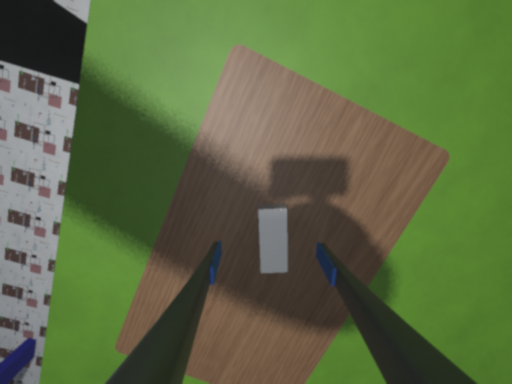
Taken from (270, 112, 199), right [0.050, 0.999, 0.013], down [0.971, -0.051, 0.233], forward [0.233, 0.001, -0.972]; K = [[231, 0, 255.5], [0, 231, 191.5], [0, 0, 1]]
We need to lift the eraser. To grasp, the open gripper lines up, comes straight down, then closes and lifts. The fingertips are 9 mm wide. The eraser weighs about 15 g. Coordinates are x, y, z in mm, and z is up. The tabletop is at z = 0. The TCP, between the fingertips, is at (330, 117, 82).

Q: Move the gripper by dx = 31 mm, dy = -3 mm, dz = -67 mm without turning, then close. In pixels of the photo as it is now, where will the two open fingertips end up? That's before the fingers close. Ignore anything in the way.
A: (231, 244) and (291, 245)

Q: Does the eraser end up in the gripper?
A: No.
